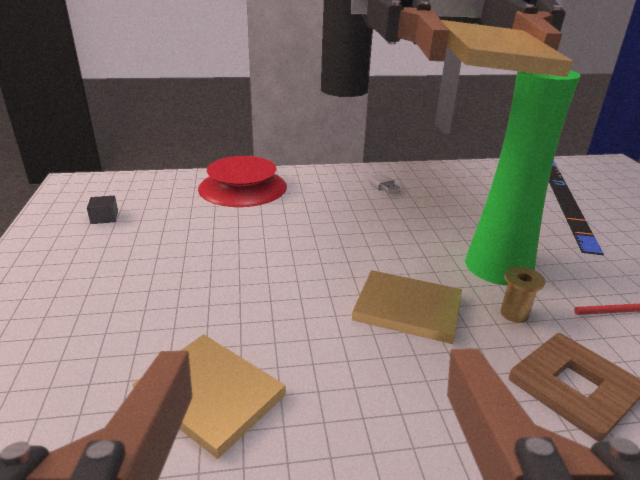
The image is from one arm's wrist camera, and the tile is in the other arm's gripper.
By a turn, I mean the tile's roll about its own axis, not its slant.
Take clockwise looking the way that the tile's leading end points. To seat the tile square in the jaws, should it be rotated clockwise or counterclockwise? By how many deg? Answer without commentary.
Clockwise, 5.3°
